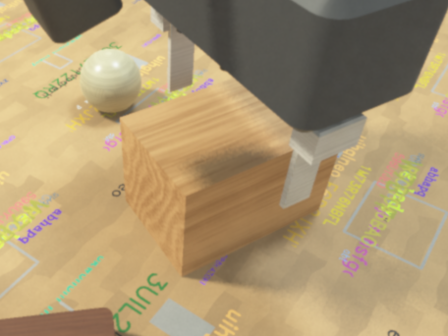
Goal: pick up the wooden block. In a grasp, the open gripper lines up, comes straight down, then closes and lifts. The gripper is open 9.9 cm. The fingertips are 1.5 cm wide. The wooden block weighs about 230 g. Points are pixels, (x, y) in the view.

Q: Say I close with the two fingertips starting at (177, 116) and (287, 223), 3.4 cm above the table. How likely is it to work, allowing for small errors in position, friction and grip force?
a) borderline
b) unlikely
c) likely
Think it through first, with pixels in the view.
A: Way in: clear.
The fingers overlap it by 2.8 cm from their tips.
Width at the pads: 6.3 cm
Once gripped, the pads press on it head-on.
Weight: about 230 g
Center of mass: (226, 166), 0.2 cm horizontally from the middle of where it's gripped
The pads can hold that.
Answer: c
